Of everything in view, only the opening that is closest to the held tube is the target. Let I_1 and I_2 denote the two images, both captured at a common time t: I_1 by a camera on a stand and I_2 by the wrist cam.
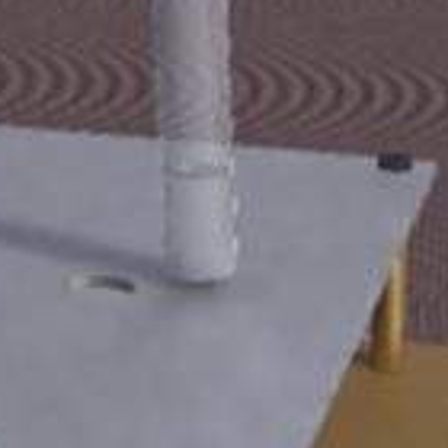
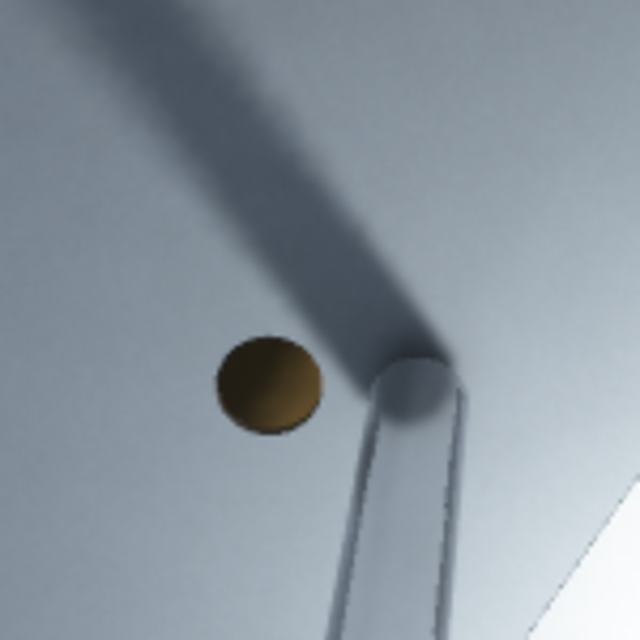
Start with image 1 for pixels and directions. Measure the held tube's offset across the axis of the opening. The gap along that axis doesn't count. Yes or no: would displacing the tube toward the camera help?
Yes

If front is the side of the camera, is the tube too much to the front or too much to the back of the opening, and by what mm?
Too much to the back, 3.1 mm.

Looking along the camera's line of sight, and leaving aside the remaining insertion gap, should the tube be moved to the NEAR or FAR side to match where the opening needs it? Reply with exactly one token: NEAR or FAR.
NEAR

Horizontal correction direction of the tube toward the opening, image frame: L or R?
L

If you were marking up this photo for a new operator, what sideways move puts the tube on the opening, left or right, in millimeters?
Left, 12.5 mm

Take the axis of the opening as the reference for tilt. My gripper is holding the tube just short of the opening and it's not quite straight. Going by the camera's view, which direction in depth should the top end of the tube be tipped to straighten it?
Away from the camera

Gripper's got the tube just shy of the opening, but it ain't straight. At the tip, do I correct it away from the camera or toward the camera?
Toward

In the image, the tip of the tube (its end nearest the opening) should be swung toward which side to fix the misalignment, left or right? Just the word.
left

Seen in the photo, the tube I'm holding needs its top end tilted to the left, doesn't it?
No

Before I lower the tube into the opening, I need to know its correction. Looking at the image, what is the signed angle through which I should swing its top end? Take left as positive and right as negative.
-4°
